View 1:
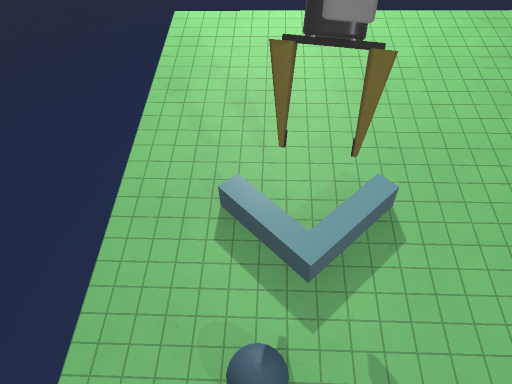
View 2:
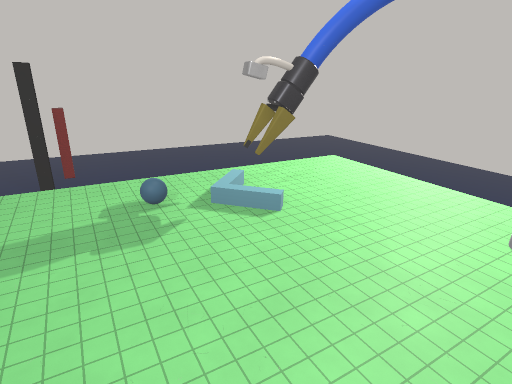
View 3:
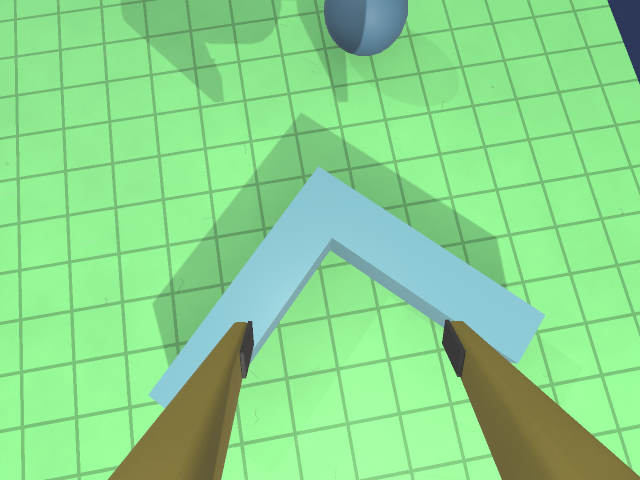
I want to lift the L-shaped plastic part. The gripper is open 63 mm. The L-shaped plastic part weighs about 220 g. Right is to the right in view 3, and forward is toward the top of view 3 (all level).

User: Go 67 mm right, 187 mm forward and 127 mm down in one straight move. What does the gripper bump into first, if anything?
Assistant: The table
